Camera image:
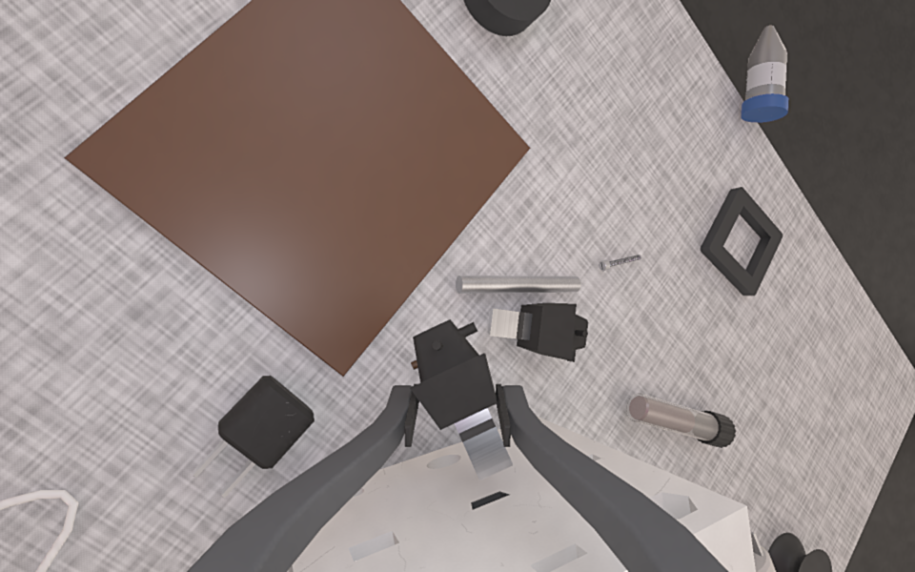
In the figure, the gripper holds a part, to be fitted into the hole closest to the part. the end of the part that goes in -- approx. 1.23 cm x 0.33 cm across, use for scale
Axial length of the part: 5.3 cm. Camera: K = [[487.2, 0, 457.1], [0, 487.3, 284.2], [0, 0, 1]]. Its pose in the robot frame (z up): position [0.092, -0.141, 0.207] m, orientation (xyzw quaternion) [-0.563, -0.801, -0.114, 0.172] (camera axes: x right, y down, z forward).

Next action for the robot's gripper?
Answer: Tilt the part's back end 15° right and 13° towards the camera, pivoting on its tip. Roll it 25° counterclockwise, as seen from its back end. Move the part 4 mm left and 5 mm towards the camera. Then guide it straight in.
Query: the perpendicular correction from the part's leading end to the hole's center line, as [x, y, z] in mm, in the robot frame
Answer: [2.8, -4.9, 2.7]
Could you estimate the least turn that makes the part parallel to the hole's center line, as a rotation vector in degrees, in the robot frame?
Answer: [-9, 16, -9]
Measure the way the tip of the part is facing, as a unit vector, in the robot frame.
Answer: [0.73, 0.60, 0.31]
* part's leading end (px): [496, 472]
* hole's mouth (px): [488, 499]
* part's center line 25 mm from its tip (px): [464, 401]
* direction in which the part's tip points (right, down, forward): [0.42, 0.89, -0.16]
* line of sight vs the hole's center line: 63°
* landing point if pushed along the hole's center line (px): [499, 490]
